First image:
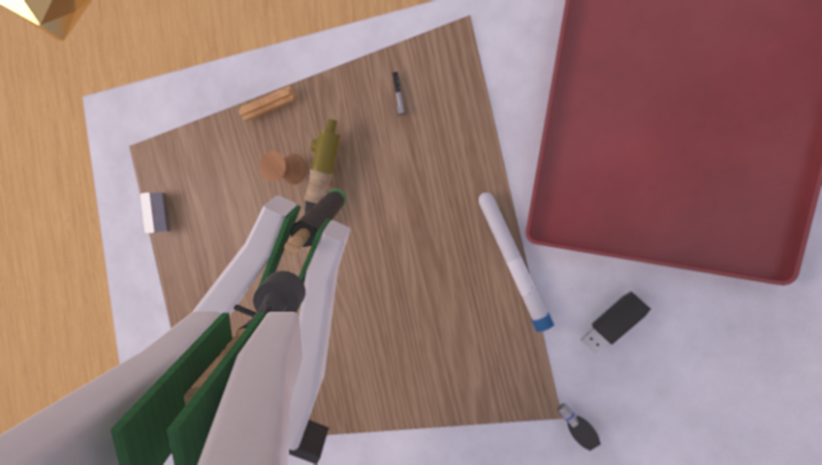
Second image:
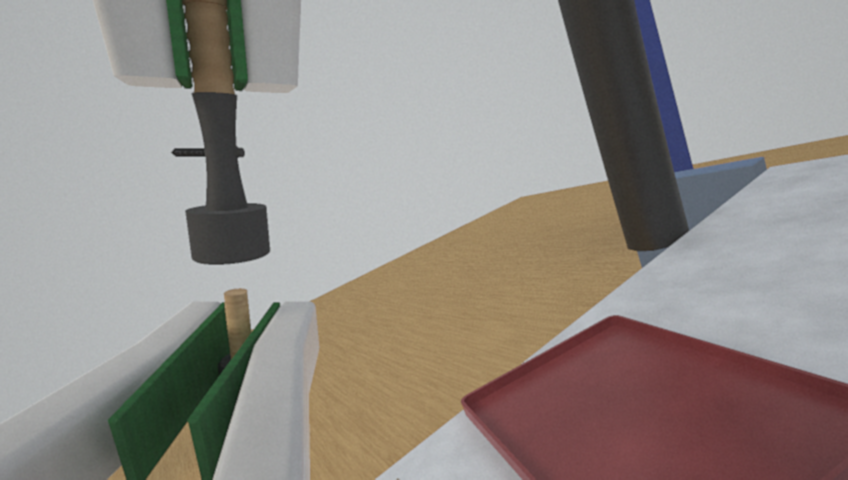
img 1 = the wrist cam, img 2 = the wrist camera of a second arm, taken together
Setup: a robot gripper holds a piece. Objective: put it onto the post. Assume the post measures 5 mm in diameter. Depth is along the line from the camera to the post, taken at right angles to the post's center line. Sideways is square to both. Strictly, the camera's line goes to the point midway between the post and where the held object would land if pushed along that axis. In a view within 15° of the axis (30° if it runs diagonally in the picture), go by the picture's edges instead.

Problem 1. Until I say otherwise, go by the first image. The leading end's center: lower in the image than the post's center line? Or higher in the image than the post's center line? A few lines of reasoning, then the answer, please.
Leading end at (284, 290), post at (291, 247)
Gap along the axis ≈ 11.5 mm
Pushed straight on, it lands at (294, 277)
Its miss has a component of 29.3 px toward the bottom of the picture
Scale that way ≈ 2.6 px/mm
Offset = 29.3 / 2.6 = 11.3 mm
=> Lower
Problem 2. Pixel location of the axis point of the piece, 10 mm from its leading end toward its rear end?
(275, 303)
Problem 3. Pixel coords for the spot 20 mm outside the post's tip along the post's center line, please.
(273, 268)
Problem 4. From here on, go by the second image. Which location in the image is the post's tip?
(235, 291)
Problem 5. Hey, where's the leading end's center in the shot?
(232, 255)
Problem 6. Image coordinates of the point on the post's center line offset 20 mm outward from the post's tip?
(226, 205)
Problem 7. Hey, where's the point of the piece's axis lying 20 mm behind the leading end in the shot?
(221, 152)
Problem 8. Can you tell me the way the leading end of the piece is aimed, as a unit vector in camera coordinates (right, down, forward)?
[0.00, 0.97, 0.23]
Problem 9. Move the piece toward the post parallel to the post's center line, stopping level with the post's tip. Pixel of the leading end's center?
(238, 309)
